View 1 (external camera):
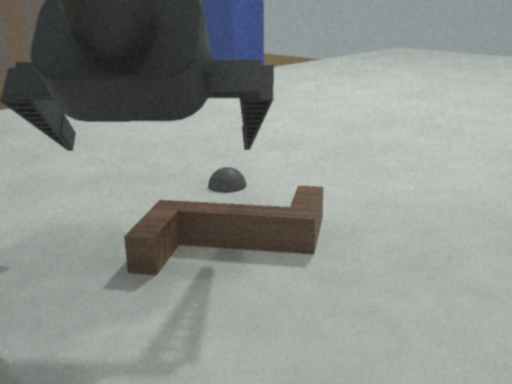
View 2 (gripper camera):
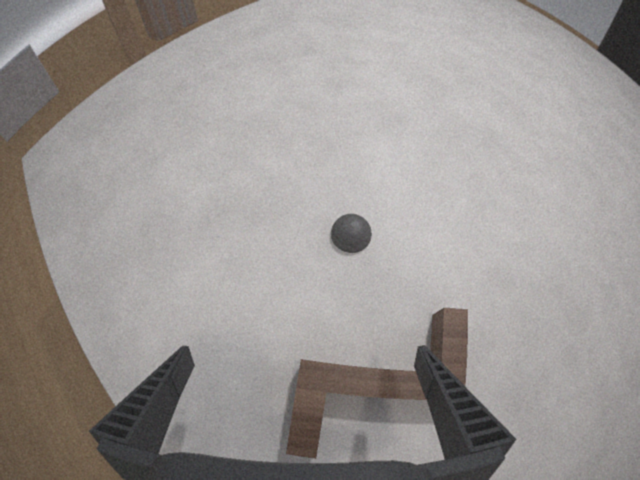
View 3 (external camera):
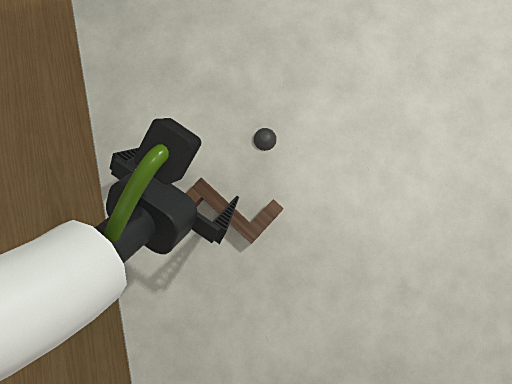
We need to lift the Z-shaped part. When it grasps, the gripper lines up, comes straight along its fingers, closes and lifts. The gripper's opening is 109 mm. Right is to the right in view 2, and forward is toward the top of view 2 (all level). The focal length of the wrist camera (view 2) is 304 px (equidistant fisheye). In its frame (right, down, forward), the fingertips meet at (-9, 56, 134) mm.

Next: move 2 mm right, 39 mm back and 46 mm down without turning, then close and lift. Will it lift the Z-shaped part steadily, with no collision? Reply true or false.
true
